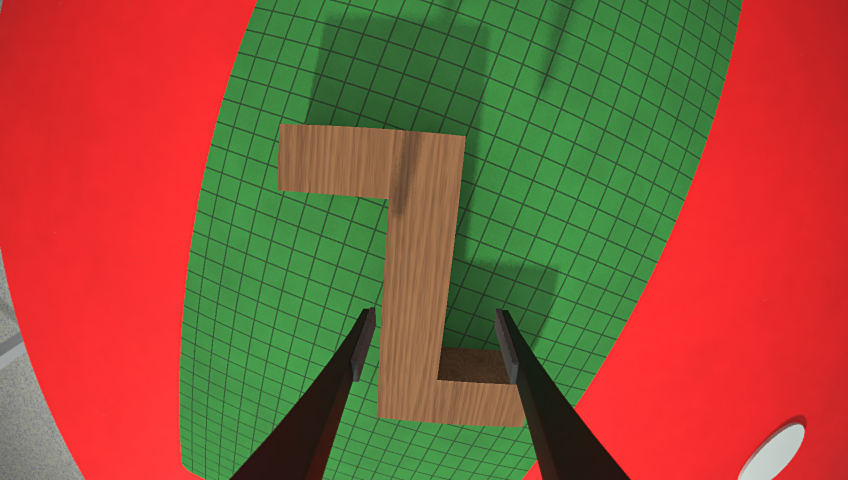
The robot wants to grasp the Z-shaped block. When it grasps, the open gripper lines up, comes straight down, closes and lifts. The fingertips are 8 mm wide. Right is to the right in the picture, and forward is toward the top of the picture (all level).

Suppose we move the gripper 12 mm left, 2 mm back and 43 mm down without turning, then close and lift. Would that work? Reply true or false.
true

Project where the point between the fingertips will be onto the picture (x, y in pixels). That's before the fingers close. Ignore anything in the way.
(411, 279)

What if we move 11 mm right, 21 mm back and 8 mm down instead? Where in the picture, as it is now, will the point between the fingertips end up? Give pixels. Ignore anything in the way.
(460, 354)

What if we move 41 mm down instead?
(435, 278)
